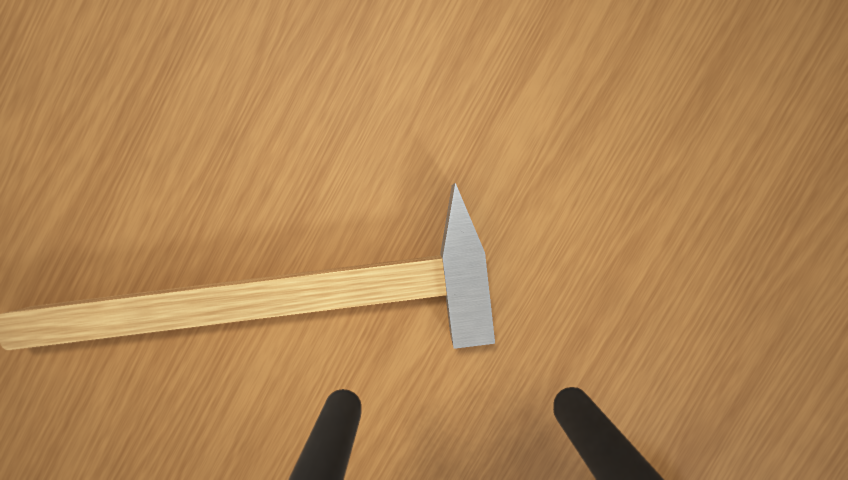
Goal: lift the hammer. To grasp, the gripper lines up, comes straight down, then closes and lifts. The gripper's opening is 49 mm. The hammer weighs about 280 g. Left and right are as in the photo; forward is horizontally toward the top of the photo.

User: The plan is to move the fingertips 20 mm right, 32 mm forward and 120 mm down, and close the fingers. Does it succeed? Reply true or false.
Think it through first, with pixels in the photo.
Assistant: Open fingertips: (427, 243) and (517, 243)
Their height above the table: 5 mm
Way in: clear.
The fingers overlap it by 17 mm from their tips.
They meet a corner or a slope.
That's too steep for friction to hold.
Answer: false

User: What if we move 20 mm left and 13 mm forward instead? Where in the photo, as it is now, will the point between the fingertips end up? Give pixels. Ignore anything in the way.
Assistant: (380, 360)

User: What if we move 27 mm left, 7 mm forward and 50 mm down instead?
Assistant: (373, 324)

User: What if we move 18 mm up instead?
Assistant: (466, 450)
